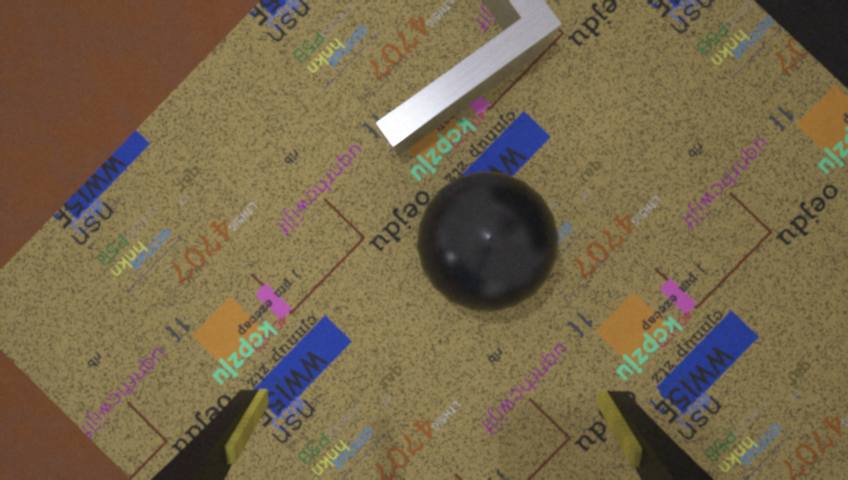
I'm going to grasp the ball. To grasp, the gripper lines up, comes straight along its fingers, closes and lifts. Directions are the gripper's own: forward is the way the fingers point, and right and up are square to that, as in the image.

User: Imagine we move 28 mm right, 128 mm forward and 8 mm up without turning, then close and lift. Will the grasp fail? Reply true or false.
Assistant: false

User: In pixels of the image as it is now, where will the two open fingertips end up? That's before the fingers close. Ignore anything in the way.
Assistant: [400, 244] and [576, 244]

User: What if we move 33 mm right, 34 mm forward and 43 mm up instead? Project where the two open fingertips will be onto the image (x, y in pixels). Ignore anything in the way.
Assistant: [395, 214] and [681, 214]

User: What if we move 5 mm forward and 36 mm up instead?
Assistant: [262, 260] and [601, 260]

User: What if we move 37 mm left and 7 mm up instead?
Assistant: [129, 372] and [459, 373]

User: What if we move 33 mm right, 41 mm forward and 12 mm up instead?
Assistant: [400, 298] and [663, 298]
